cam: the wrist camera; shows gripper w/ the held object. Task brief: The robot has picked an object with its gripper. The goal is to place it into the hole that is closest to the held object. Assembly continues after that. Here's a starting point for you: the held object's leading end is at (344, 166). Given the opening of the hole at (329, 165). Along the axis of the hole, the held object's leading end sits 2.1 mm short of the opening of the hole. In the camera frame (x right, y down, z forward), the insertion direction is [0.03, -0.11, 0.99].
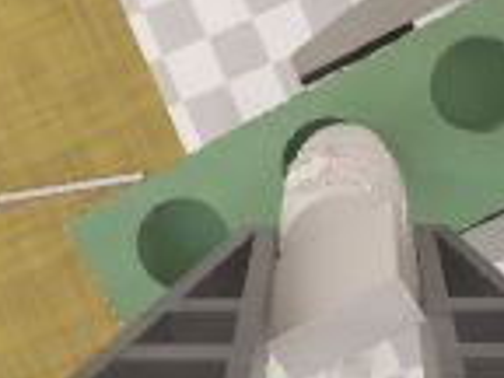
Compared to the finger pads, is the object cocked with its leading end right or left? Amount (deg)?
0 deg
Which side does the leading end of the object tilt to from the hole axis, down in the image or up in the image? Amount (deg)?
Up, 17 deg
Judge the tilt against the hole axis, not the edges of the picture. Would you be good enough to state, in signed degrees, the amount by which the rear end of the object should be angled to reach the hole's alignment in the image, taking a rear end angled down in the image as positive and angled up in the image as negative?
-17°
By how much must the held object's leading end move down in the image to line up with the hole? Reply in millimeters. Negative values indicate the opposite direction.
0
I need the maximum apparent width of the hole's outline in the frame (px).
96 px
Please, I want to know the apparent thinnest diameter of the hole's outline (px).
95 px
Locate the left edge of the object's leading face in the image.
(299, 167)
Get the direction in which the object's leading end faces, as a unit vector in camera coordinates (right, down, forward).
[0.00, -0.41, 0.91]
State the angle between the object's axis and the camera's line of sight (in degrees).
23 deg
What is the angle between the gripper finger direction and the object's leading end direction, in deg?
0 deg
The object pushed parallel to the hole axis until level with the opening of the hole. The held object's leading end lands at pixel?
(344, 165)
